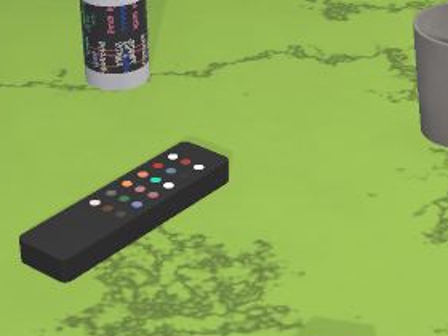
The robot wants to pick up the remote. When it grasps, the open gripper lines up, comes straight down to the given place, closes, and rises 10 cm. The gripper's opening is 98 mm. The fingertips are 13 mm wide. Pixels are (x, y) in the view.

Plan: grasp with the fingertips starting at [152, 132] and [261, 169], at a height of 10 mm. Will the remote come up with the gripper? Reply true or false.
false
